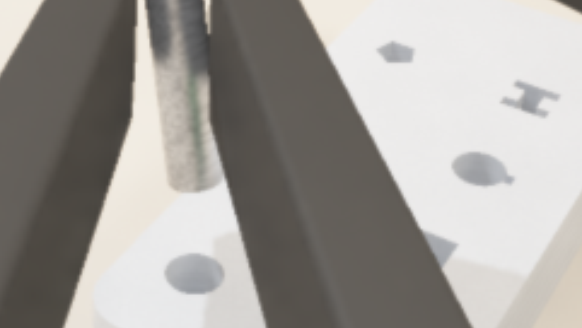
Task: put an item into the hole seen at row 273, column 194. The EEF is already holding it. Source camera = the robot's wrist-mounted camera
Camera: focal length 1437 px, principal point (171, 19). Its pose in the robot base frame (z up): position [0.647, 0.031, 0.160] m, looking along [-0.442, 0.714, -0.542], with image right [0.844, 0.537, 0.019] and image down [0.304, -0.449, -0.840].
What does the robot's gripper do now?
Swing the item's top 8° right and 9° towards the camera, pivoting on its leading end. Shift the item 8 mm towards the camera. Then push it straight in.

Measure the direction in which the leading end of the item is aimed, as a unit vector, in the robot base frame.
[0.19, -0.07, -0.98]

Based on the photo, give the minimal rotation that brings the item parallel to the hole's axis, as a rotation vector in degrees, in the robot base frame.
[4, 11, 0]

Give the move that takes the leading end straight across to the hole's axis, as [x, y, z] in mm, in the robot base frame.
[4.4, -6.8, 0.0]

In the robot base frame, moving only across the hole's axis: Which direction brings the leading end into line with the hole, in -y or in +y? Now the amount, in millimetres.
7 mm -y

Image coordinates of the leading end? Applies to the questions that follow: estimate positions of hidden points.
(195, 178)

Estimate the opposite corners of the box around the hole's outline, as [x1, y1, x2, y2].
[164, 253, 224, 294]

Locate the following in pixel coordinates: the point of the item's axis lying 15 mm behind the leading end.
(184, 85)

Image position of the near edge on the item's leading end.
(194, 193)

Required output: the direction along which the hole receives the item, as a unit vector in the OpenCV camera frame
[-0.02, 0.84, 0.54]

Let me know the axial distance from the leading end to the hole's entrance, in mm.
11

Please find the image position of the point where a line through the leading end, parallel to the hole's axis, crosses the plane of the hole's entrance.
(193, 235)
